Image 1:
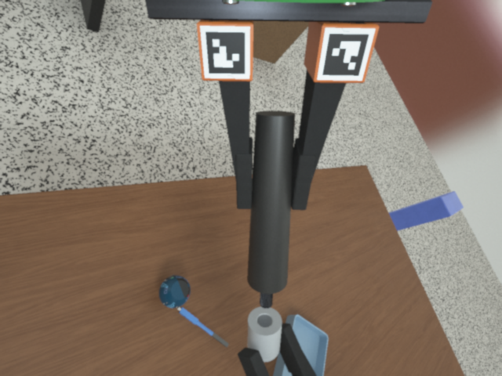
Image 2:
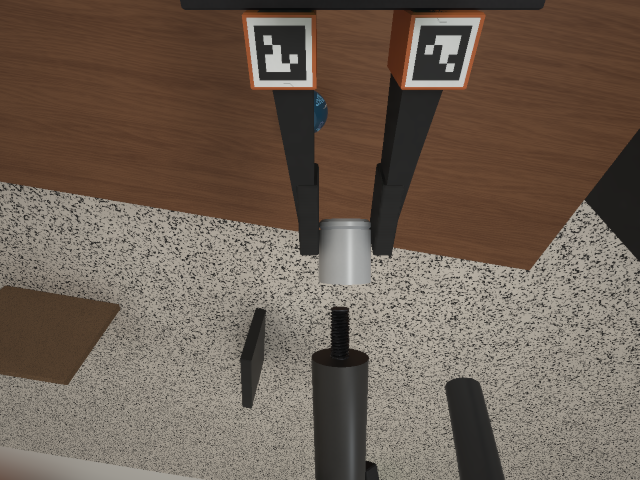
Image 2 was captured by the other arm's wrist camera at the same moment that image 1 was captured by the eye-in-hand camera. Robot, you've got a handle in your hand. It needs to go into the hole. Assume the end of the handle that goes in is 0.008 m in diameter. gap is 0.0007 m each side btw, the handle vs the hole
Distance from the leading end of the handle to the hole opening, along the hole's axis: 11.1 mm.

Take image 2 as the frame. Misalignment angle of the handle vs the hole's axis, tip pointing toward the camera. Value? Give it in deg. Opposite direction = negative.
0

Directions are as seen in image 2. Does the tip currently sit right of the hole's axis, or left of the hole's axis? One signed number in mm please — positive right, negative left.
-2.0

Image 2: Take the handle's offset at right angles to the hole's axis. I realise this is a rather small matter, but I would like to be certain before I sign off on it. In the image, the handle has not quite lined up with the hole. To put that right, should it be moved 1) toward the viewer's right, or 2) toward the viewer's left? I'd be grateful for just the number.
1

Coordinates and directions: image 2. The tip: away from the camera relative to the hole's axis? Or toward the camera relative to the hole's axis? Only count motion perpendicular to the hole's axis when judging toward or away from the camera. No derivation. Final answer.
away

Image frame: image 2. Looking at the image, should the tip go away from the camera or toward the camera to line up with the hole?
toward
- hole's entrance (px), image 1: [264, 320]
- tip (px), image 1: [266, 303]
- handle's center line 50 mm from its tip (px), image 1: [269, 235]
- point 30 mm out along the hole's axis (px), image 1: [266, 282]
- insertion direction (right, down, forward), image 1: [-0.01, 0.92, 0.40]
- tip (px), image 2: [339, 308]
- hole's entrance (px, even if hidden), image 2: [344, 281]
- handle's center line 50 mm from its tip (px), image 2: [340, 430]
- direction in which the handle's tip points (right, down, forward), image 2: [0.00, -1.00, 0.00]
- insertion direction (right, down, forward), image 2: [0.00, -1.00, 0.00]
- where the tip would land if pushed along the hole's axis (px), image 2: [339, 281]
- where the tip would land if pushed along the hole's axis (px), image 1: [265, 316]
